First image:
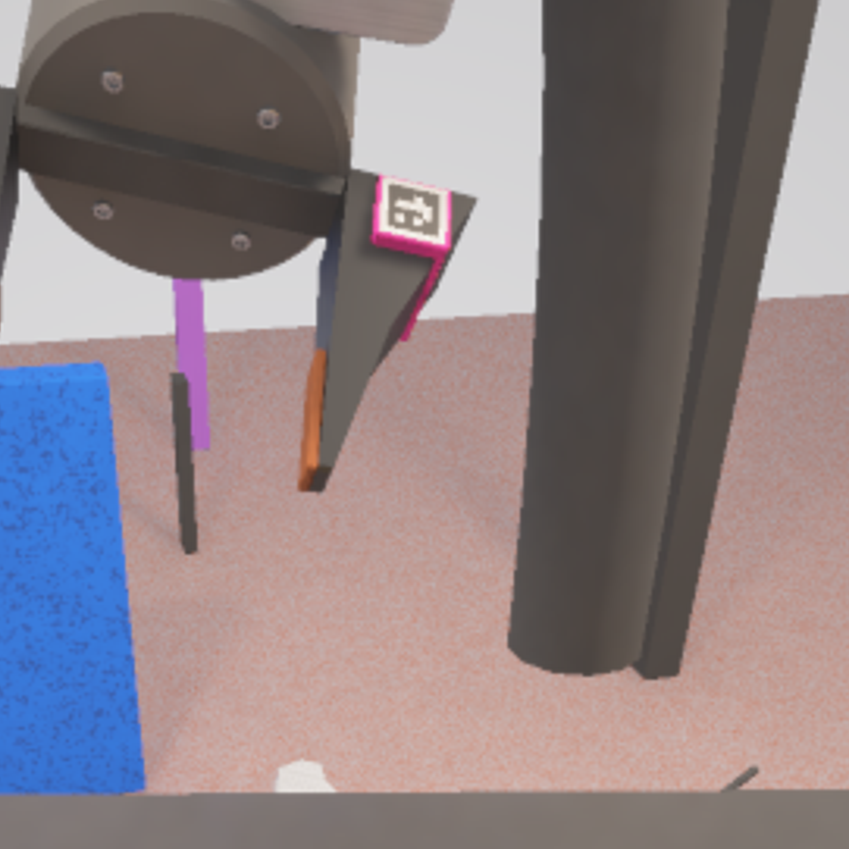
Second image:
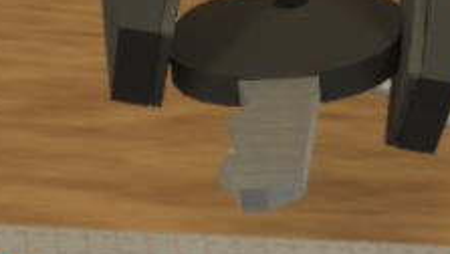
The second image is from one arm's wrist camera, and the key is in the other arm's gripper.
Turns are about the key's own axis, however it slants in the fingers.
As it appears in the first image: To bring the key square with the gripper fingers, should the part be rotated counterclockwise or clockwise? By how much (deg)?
Counterclockwise, 15 deg
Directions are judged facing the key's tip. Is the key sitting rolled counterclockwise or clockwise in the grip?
Counterclockwise
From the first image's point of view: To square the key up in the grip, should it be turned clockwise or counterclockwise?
Counterclockwise
